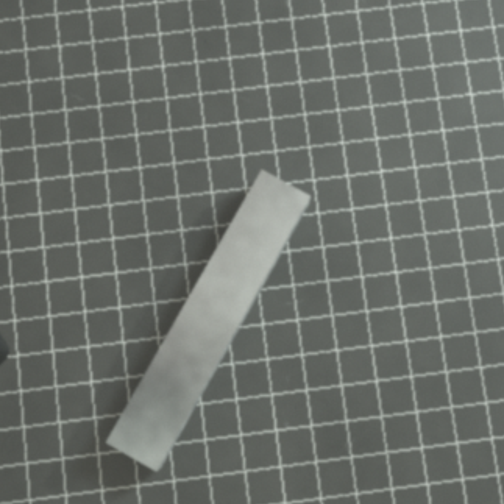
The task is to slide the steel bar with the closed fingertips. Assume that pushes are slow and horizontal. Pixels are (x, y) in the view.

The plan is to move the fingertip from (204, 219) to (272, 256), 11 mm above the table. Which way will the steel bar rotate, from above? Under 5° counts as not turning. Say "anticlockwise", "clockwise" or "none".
clockwise
